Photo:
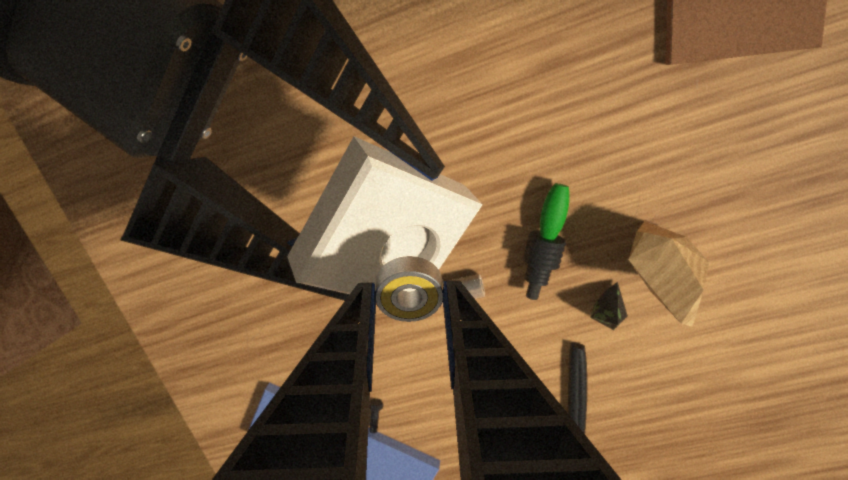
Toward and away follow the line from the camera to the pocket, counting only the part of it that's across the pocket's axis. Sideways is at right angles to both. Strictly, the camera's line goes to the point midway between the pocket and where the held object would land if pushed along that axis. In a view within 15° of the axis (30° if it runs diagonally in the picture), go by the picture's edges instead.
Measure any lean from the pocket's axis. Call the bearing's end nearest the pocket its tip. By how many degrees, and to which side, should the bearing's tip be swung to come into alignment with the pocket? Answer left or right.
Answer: 19 degrees, left
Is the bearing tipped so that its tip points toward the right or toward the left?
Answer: Its tip points toward the right.
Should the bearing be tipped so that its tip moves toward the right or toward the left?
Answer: Its tip should move toward the left.
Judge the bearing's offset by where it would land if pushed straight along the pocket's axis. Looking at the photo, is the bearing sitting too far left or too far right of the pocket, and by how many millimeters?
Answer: Too far left, 5.2 mm
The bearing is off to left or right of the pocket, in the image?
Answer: Left
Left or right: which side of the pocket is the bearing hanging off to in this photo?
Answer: left
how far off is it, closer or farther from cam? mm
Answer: closer, 8.8 mm
